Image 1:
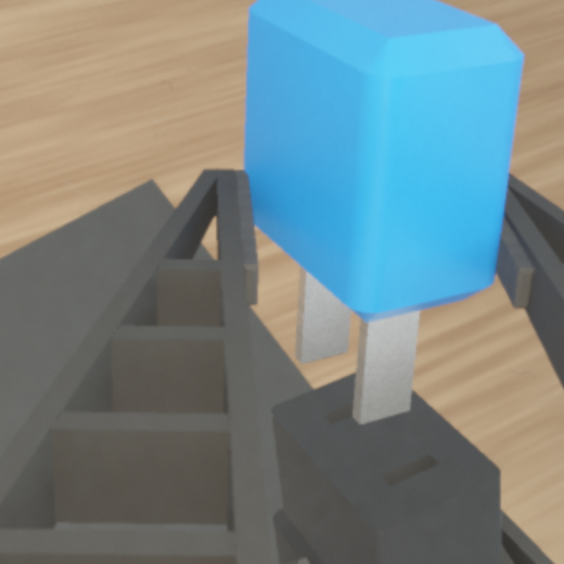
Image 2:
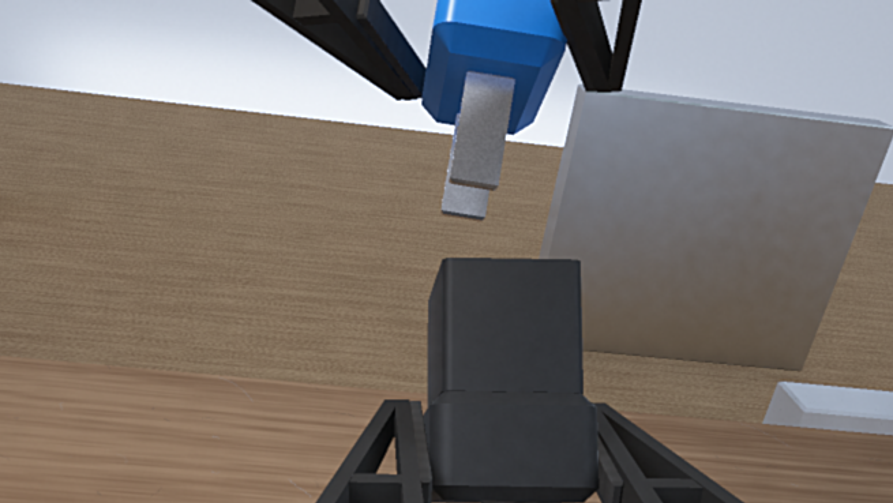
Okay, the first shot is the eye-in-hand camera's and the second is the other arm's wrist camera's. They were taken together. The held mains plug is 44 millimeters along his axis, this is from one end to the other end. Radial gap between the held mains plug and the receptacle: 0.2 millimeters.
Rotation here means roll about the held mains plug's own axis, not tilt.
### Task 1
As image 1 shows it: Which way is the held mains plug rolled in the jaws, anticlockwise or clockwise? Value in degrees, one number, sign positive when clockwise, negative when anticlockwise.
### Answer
-24.4

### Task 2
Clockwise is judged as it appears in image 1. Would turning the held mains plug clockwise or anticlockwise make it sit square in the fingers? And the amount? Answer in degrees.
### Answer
clockwise, 24.4°
